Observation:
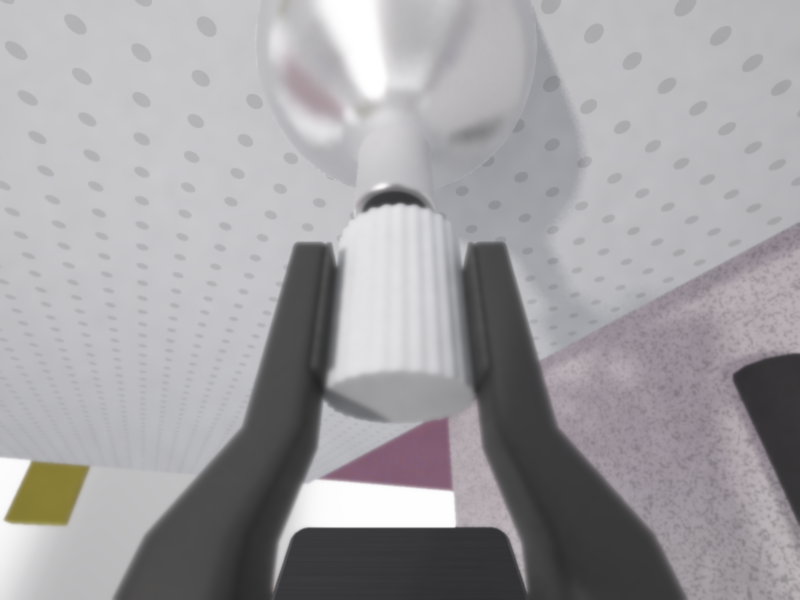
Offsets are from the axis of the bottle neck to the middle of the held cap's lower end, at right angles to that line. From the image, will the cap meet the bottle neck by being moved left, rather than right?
Yes
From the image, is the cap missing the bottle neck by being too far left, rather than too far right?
No
